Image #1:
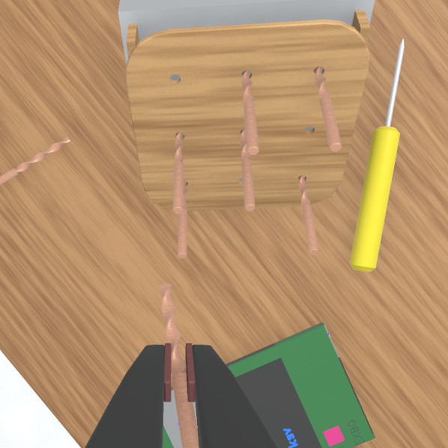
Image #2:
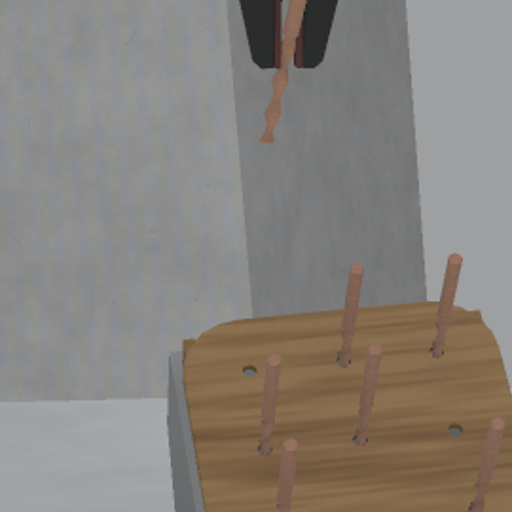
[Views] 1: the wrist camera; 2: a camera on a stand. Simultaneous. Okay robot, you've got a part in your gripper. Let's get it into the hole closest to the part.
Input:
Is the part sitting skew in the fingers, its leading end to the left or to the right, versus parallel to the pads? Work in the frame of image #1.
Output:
left

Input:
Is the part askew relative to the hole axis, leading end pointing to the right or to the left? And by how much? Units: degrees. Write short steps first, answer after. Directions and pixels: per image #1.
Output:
Leading end at (165, 285)
30 mm back along its center line: (180, 381)
If it were straight, that would be at (160, 396)
The difference has a component of 19.1 px to the right
At about 4.64 px/mm, that's 19.1 / 4.64 = 4.1 mm
Its rear end leans asin(4.1 / 30) = 8° that way, so its leading end points to the left
=> 8 degrees left

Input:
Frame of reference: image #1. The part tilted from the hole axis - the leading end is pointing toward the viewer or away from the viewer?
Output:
away

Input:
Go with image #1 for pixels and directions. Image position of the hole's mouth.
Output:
(175, 79)

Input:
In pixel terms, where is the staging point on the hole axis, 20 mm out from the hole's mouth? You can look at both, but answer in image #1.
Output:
(173, 115)

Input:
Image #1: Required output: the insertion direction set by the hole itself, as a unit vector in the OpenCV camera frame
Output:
[0.03, -0.81, 0.58]

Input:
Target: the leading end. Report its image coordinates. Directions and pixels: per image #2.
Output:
(266, 141)

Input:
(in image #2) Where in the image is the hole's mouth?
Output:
(249, 371)

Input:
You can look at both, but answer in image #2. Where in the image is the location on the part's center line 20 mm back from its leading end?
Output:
(282, 67)

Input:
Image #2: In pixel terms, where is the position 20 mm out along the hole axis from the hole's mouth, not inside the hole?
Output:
(253, 324)

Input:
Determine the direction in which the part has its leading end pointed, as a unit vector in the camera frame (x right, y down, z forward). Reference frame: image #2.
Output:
[-0.13, 0.70, 0.71]

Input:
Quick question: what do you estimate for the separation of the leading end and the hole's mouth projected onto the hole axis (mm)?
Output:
88.7

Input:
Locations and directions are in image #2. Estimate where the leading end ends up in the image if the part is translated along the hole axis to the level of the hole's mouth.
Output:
(247, 370)

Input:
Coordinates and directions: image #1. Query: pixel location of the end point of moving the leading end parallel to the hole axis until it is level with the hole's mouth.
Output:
(173, 78)

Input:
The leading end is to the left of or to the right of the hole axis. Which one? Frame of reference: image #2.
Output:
left

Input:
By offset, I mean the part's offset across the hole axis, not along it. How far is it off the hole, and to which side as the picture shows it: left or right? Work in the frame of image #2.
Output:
0.7 mm to the left
